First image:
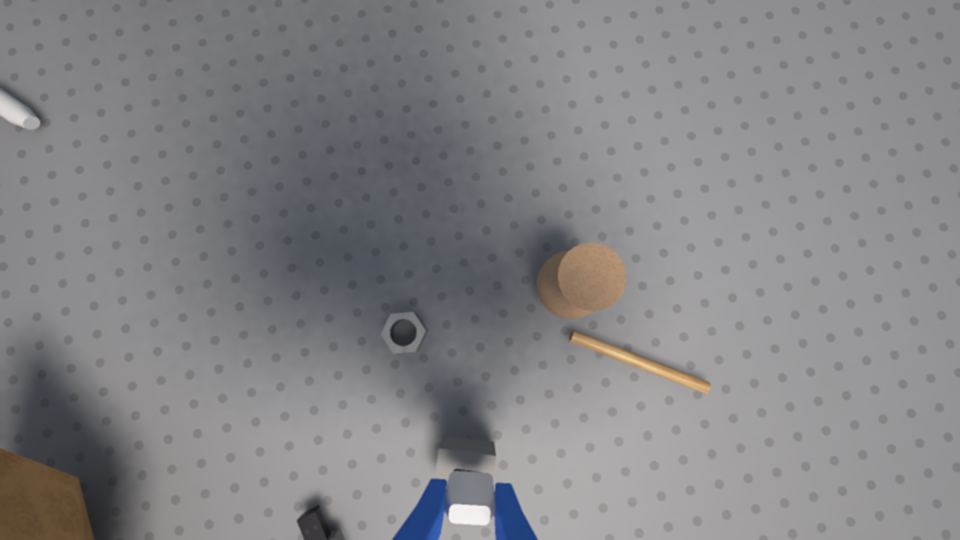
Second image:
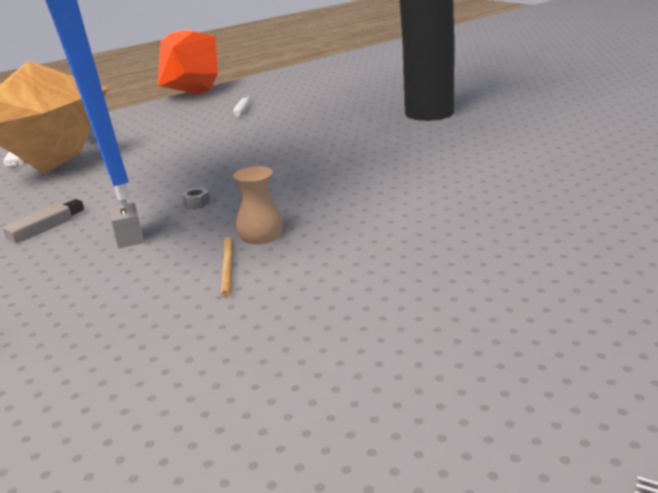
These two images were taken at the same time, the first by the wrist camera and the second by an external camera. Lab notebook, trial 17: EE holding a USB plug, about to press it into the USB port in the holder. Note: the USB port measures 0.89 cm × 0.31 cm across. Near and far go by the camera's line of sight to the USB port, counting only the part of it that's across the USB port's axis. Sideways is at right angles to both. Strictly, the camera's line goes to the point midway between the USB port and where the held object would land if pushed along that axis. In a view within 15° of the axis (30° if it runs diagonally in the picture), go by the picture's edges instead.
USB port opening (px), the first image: [464, 474]
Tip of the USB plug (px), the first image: [470, 474]
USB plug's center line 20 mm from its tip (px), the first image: [470, 496]
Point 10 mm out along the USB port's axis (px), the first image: [463, 484]
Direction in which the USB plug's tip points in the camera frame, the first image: [0.00, 0.10, 0.99]
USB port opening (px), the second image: [123, 211]
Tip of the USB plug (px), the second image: [125, 205]
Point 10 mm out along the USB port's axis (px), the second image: [119, 196]
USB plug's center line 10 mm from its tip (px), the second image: [121, 190]
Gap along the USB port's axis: 4.2 mm
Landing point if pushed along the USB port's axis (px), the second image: [126, 212]
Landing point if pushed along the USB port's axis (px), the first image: [471, 470]
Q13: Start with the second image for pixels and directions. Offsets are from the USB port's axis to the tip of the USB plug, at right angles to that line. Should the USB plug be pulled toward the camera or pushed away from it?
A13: pushed
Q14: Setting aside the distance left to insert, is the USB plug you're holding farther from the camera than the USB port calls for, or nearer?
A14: Nearer
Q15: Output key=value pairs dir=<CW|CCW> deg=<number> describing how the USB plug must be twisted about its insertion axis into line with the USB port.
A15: dir=CW deg=4
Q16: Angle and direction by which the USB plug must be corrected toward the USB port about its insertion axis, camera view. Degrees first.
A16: 4° clockwise
